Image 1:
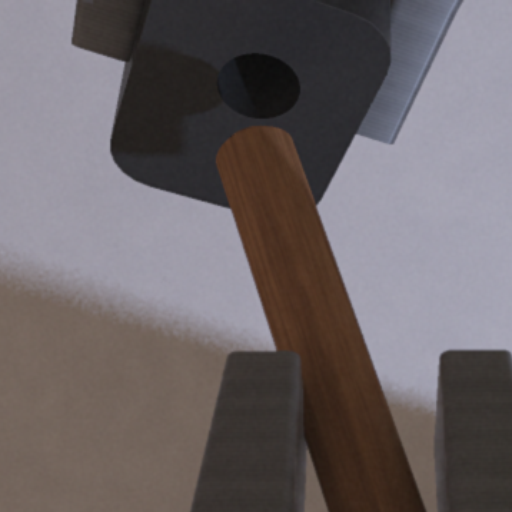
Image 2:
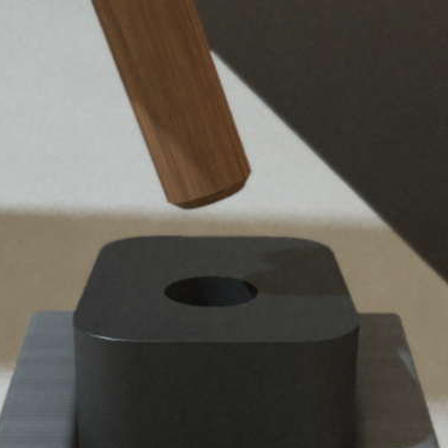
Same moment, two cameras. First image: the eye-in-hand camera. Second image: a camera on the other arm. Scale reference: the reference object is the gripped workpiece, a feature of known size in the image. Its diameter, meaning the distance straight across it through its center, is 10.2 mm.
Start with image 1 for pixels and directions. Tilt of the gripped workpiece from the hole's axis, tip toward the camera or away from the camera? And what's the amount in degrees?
Toward, 7°
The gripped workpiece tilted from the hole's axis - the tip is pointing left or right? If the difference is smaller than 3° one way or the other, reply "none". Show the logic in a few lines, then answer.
Tip at (252, 145)
50 mm back along its center line: (372, 496)
If it were straight, that would be at (223, 485)
The difference has a component of 152.9 px right
At about 9.42 px/mm, that's 152.9 / 9.42 = 16.2 mm
Its tail end leans asin(16.2 / 50) = 19° that way, so its tip points left
Answer: Left
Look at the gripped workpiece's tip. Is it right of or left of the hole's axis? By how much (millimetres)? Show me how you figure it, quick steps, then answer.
Tip at (252, 145), hole at (258, 87)
Gap along the axis ≈ 11.3 mm
Pushed straight in, it lands at (257, 86)
Its miss has a component of 1.6 px left
Scale that way ≈ 7.55 px/mm
Offset = 1.6 / 7.55 = 0.2 mm
Answer: Left, 0.2 mm
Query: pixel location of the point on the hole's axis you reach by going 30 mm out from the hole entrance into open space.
(244, 255)
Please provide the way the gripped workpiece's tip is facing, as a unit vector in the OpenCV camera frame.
[-0.31, -0.86, 0.40]
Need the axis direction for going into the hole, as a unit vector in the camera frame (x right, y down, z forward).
[-0.01, -0.82, 0.57]
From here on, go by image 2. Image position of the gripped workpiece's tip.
(213, 197)
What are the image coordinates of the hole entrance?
(211, 291)
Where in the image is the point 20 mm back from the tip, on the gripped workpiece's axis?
(150, 22)
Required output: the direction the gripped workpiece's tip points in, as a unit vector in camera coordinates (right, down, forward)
[0.33, 0.89, 0.32]
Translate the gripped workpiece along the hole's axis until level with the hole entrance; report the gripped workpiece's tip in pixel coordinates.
(213, 290)
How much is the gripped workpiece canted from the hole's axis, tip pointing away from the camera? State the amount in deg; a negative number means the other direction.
-2
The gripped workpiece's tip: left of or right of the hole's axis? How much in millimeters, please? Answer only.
Right, 0.2 mm
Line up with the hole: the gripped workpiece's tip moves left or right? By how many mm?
Left, 0.2 mm
